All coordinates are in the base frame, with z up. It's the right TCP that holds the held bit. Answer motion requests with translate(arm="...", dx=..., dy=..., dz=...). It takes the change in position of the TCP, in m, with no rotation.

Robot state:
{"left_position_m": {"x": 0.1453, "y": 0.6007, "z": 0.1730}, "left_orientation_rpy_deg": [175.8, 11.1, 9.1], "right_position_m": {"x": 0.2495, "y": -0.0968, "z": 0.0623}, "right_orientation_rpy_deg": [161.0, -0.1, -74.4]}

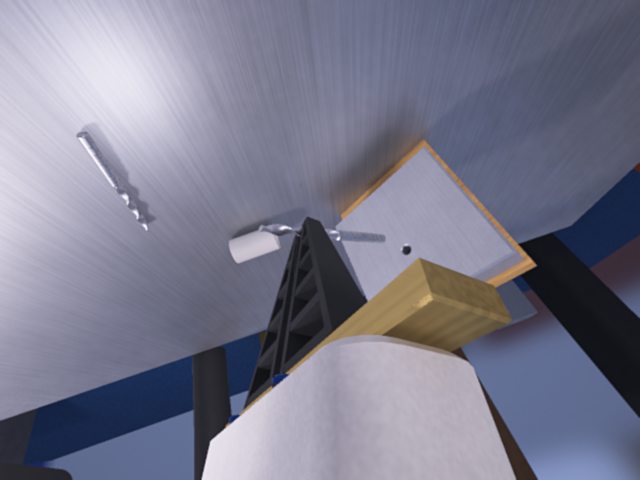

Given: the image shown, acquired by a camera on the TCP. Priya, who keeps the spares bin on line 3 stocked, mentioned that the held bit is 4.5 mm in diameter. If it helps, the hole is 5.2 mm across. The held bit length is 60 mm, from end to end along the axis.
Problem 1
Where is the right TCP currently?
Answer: {"x": 0.2495, "y": -0.0968, "z": 0.0623}
